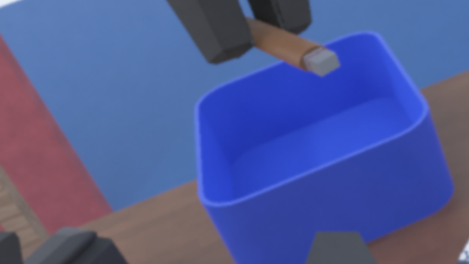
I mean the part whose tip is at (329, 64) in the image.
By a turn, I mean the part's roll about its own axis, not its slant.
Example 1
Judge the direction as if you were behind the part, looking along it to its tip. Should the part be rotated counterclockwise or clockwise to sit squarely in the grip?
counterclockwise

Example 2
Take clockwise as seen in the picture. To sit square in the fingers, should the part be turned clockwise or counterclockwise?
clockwise

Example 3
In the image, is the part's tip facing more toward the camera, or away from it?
toward
